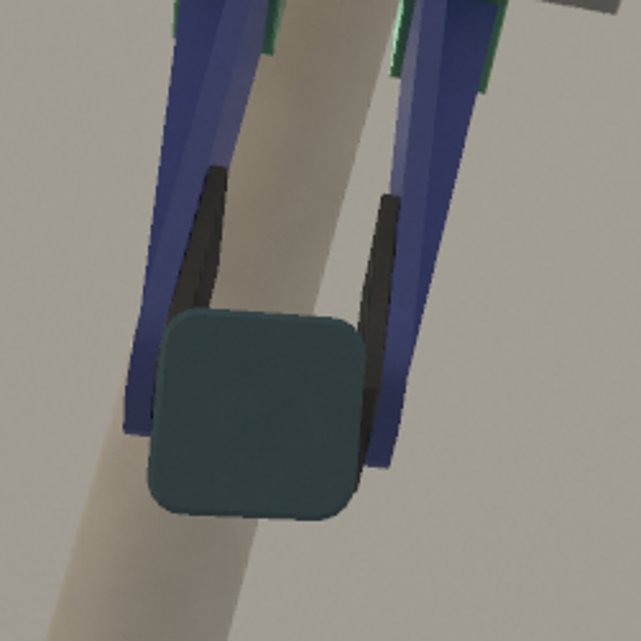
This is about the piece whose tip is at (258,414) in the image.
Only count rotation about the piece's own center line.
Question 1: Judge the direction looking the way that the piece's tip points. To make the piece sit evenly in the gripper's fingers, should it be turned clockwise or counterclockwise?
counterclockwise
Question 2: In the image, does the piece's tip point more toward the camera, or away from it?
toward
